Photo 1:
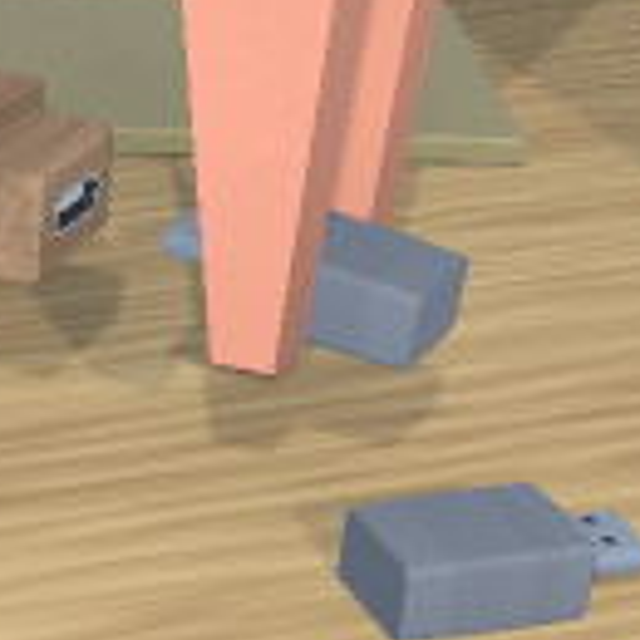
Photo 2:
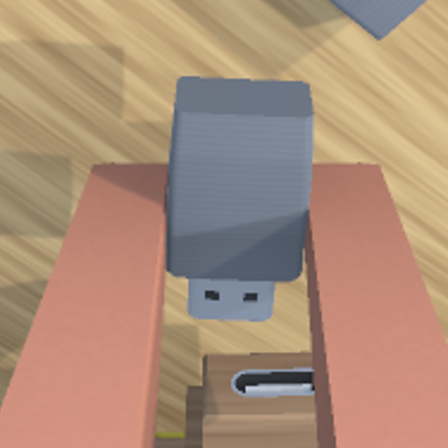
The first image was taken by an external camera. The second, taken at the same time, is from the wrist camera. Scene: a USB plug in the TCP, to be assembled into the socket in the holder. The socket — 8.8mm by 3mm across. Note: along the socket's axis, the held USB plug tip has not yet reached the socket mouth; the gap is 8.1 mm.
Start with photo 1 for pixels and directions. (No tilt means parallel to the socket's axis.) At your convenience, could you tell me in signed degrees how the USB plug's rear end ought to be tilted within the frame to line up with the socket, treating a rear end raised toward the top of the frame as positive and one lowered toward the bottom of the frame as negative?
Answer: +5°
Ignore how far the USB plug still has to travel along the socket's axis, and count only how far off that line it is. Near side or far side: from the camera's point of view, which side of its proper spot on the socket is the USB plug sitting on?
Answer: Far side
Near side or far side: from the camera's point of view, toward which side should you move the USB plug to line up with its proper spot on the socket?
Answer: Near side
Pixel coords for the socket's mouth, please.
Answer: [76, 203]
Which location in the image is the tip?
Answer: [181, 228]
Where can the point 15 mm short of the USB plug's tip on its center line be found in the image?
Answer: [335, 280]
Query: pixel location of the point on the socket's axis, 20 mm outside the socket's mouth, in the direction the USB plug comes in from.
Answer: [290, 251]
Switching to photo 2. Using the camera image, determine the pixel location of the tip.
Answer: [229, 314]
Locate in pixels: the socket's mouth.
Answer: [278, 382]
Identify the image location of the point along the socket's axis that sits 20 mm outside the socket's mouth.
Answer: [283, 236]
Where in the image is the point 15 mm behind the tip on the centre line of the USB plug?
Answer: [237, 188]
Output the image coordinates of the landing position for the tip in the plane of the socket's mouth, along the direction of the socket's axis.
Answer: [230, 368]
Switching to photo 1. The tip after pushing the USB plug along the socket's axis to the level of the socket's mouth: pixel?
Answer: [97, 210]
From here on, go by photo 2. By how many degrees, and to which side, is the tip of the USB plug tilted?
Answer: 3° to the left
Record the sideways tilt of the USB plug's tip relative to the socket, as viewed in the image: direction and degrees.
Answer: Left, 3°
